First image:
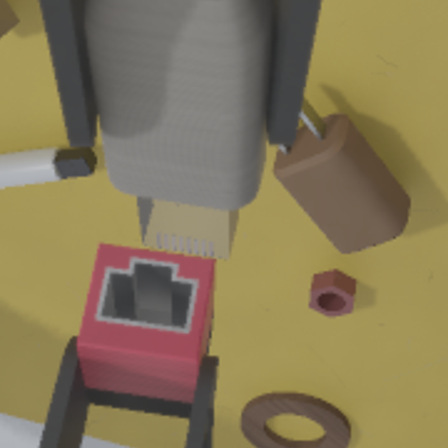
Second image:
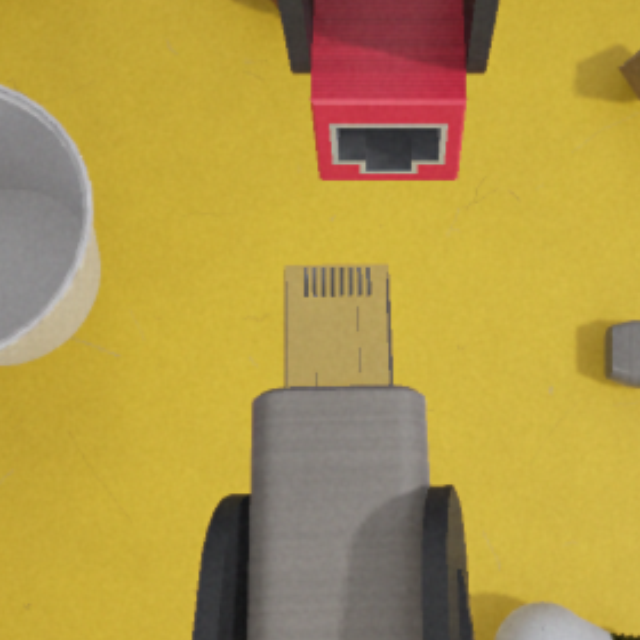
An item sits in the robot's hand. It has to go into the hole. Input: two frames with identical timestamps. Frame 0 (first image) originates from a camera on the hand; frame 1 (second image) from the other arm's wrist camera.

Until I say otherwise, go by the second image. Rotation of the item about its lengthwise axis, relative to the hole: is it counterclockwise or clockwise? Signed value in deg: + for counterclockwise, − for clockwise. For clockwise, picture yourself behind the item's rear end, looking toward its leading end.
-3
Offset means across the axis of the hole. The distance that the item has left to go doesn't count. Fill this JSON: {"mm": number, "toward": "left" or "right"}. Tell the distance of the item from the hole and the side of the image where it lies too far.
{"mm": 6, "toward": "left"}
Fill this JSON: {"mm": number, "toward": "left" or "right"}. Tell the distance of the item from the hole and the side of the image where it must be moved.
{"mm": 6, "toward": "right"}
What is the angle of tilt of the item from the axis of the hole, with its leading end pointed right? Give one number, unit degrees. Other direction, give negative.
-2
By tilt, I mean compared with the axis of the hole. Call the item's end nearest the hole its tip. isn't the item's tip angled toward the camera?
yes
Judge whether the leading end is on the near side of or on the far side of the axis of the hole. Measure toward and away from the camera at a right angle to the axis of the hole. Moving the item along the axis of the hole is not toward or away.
far side
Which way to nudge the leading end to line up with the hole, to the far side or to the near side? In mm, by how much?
near side, 3 mm
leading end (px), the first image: (190, 232)
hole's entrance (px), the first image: (147, 300)
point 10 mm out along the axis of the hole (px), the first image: (144, 266)
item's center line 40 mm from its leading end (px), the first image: (178, 18)
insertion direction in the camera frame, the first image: [0.01, 0.40, 0.92]
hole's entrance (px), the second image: (388, 144)
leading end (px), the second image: (336, 275)
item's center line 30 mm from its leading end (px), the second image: (341, 543)
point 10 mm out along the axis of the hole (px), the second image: (388, 217)
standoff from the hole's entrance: 16 mm
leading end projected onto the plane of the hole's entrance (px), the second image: (339, 157)
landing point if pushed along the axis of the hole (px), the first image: (190, 289)
